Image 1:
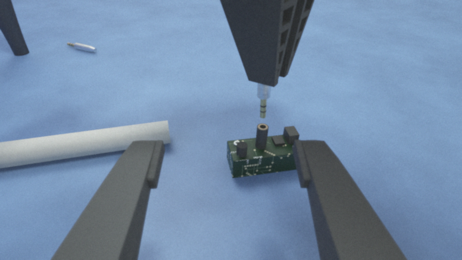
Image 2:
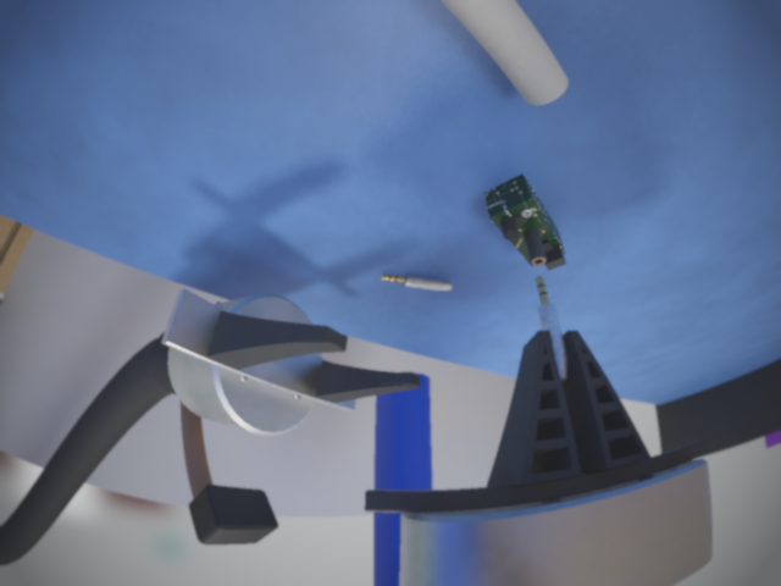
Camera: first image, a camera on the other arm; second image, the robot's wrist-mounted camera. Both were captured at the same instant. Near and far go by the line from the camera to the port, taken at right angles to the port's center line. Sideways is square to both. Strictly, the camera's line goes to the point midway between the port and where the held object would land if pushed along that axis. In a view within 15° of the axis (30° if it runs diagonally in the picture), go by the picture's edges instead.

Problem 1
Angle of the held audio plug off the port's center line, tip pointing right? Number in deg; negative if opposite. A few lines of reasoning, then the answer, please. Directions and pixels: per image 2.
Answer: Tip at (539, 277)
30 mm back along its center line: (554, 347)
If it were straight, that would be at (553, 349)
The difference has a component of 1.9 px right
At about 2.7 px/mm, that's 1.9 / 2.7 = 0.7 mm
Its rear end leans asin(0.7 / 30) = 1° that way, so its tip points left
So: -1

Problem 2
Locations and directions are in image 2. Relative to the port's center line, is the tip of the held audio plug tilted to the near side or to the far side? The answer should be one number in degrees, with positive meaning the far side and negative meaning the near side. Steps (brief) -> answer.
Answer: If it were straight, the held audio plug would be seen about 61° from end-on
It's seen about 58° from end-on
Its rear end leans 61 - 58 = 3° to the near side, so its tip points to the far side
So: 3
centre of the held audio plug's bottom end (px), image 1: (262, 117)
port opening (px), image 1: (262, 126)
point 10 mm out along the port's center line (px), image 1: (264, 112)
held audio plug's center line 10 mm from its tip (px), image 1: (263, 102)
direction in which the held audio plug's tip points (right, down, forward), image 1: [0.03, 0.80, 0.60]
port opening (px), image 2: (538, 261)
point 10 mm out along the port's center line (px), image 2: (543, 282)
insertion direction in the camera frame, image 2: [0.02, -0.87, 0.48]
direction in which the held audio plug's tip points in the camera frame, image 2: [0.02, -0.84, 0.54]
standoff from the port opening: 7.8 mm
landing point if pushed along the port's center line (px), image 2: (535, 261)
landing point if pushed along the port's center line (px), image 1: (261, 128)
